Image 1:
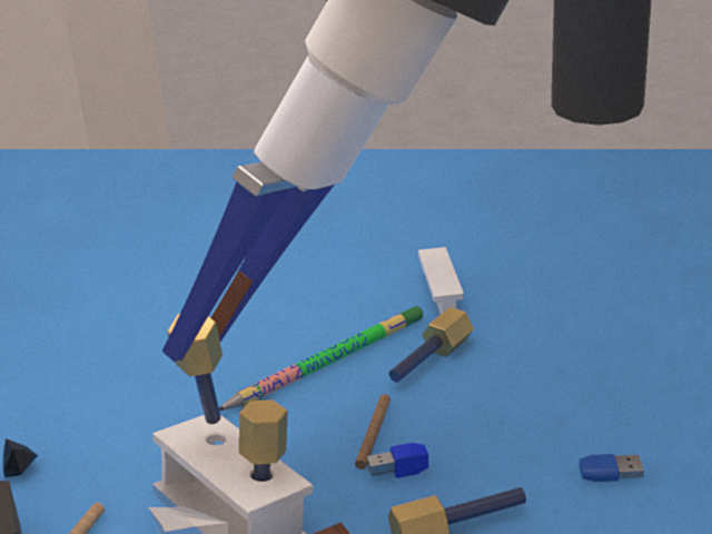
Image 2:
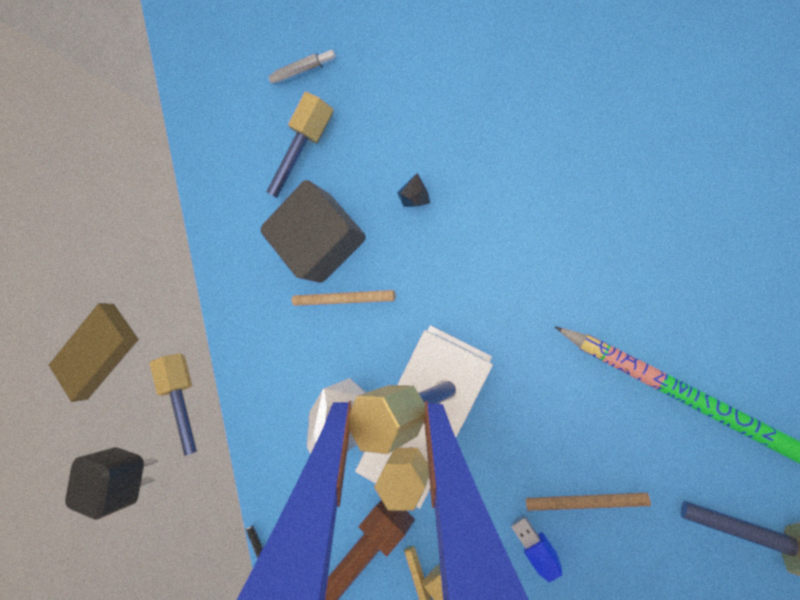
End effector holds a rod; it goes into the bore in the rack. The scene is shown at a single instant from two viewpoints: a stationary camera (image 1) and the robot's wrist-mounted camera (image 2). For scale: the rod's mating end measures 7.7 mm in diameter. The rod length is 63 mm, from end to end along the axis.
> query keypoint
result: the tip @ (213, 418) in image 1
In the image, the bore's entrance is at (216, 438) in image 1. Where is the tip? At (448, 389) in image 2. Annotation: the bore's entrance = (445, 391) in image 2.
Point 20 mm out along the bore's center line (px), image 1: (216, 402)
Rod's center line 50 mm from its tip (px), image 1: (196, 346)
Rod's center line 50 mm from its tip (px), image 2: (391, 415)
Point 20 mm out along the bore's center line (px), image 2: (441, 400)
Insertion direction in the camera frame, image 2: [0.17, 0.00, 0.99]
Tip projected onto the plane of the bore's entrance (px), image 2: (449, 385)
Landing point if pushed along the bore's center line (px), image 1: (212, 435)
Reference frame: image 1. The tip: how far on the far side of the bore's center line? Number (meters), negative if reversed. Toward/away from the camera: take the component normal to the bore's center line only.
0.0033
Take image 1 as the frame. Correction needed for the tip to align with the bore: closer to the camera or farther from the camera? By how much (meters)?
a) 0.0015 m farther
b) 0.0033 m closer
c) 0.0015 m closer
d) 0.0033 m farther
b
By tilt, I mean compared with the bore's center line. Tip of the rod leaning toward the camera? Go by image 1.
No
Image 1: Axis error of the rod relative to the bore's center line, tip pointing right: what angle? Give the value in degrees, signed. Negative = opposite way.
9
